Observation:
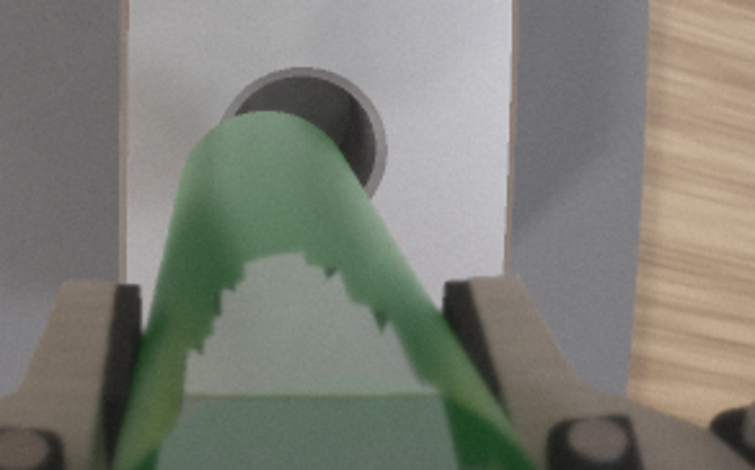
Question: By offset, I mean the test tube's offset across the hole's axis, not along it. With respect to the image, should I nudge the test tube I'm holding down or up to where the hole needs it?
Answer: up
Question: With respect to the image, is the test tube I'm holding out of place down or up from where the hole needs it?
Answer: down
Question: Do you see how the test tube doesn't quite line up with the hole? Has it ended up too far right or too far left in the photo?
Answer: It's ended up too far left.
